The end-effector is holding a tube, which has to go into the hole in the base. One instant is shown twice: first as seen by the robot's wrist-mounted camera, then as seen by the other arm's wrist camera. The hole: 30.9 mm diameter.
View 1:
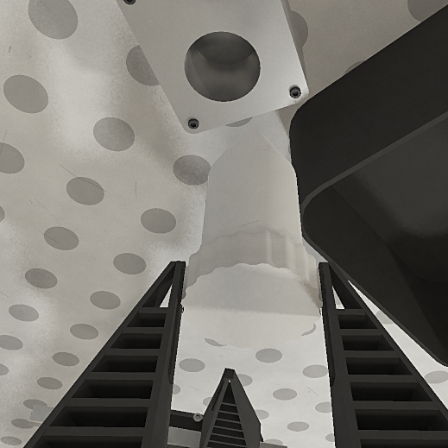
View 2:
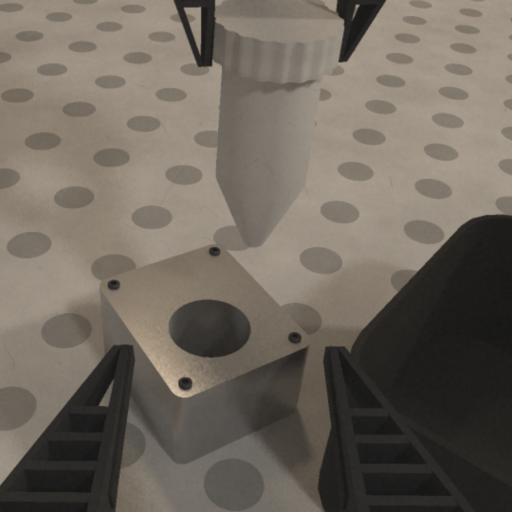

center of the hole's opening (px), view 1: (222, 68)
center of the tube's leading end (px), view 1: (252, 136)
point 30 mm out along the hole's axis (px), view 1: (218, 108)
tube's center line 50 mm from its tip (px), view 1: (251, 239)
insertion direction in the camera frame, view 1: [0.01, -0.69, 0.73]
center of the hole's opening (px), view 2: (209, 327)
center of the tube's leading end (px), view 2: (253, 241)
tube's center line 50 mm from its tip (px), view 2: (268, 102)
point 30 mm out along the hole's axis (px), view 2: (213, 265)
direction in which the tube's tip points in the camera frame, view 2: [-0.06, 0.75, 0.65]
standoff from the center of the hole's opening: 42 mm
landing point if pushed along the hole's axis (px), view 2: (243, 330)
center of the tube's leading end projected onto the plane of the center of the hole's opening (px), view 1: (252, 76)
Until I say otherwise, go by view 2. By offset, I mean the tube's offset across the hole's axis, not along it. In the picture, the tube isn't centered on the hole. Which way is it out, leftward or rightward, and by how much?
Rightward, 13 mm
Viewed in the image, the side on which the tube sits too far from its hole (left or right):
Right
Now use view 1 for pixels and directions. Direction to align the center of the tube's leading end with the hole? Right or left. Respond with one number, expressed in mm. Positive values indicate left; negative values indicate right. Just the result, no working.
12
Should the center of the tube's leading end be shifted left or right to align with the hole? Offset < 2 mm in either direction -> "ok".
left
